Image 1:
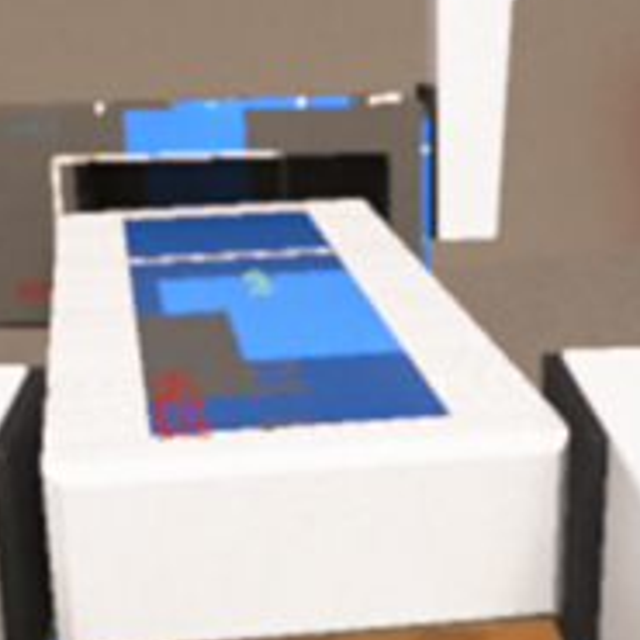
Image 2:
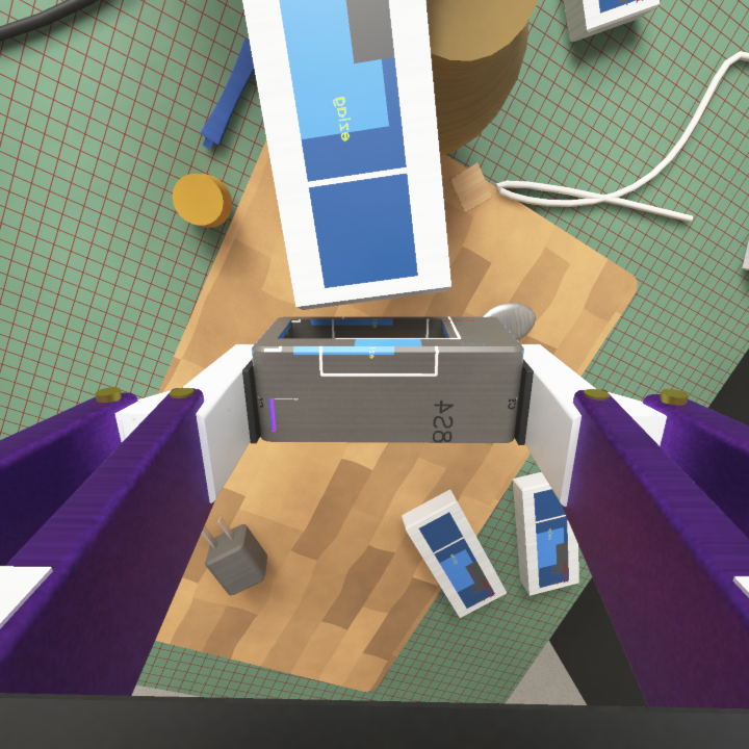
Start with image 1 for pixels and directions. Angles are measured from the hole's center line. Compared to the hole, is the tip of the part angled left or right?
Left.
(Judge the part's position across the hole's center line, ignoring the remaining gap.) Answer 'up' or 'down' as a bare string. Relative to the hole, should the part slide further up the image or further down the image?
up
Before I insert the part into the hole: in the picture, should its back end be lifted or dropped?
Lifted
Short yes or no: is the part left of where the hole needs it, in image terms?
Yes
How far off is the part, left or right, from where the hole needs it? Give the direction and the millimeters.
2.5 mm left
